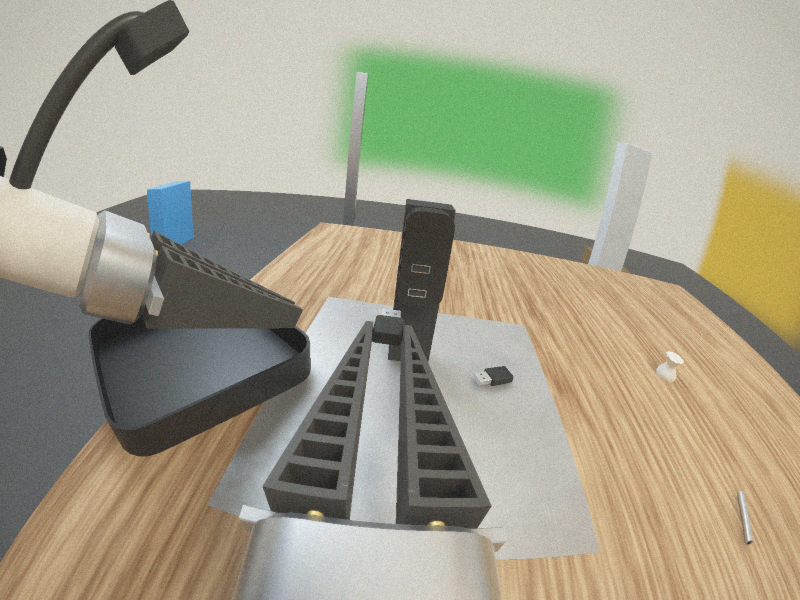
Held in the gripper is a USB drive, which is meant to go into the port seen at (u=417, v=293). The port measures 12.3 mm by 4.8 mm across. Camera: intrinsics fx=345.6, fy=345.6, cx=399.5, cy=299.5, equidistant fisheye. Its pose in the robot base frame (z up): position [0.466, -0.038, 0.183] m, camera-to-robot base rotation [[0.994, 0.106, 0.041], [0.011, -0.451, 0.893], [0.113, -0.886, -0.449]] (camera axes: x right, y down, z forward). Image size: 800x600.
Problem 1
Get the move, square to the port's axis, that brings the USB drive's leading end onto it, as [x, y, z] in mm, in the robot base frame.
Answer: [17.8, 0.0, -0.1]
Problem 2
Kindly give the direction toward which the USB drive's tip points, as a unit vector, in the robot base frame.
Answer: [0.06, 1.00, -0.03]
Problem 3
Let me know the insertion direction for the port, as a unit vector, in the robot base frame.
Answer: [0.00, 1.00, 0.00]
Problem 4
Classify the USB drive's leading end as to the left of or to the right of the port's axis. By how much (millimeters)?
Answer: 18 mm left
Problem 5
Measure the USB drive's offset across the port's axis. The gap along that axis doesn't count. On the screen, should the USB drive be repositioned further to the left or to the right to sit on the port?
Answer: It should be repositioned further to the right.
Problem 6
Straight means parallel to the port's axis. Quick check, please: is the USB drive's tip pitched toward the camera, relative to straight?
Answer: No
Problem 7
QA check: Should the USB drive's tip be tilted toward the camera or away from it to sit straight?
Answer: The tip should be tilted 2.2° toward the camera.
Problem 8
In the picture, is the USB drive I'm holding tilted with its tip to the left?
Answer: No
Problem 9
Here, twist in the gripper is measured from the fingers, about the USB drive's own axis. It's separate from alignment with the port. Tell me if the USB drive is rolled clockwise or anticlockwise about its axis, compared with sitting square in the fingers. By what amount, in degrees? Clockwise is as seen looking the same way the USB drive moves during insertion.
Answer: 0.1° clockwise
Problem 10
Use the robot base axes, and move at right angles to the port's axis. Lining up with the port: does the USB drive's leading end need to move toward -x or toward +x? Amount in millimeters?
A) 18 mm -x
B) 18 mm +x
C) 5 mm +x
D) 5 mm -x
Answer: B
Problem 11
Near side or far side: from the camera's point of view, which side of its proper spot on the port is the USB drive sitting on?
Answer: Near side
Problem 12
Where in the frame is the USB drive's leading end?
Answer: (391, 312)
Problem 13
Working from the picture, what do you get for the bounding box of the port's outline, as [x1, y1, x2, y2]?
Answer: [408, 289, 425, 296]
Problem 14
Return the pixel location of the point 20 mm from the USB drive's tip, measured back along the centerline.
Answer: (388, 327)
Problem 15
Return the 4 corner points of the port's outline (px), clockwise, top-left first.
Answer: (409, 289), (425, 291), (424, 296), (408, 295)
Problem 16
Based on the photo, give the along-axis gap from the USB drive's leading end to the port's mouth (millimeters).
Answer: 34
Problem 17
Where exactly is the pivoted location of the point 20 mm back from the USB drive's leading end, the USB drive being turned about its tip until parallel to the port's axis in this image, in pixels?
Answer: (390, 328)
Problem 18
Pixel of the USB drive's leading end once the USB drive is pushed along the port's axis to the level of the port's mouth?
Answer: (393, 290)
